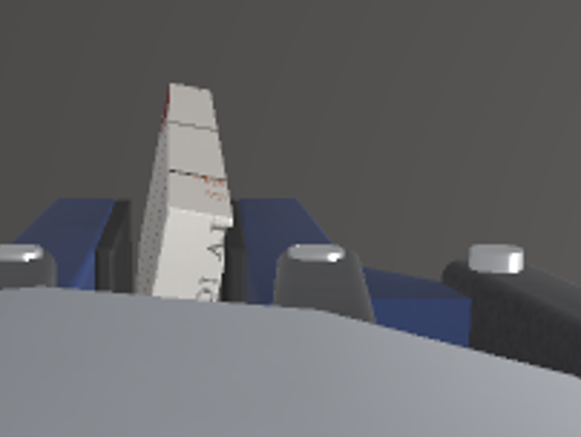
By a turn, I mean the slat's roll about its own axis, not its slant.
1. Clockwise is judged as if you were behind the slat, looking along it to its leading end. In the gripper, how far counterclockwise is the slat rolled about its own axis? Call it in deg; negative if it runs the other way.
-11
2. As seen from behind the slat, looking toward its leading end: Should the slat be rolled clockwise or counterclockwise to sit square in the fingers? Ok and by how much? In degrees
11° counterclockwise
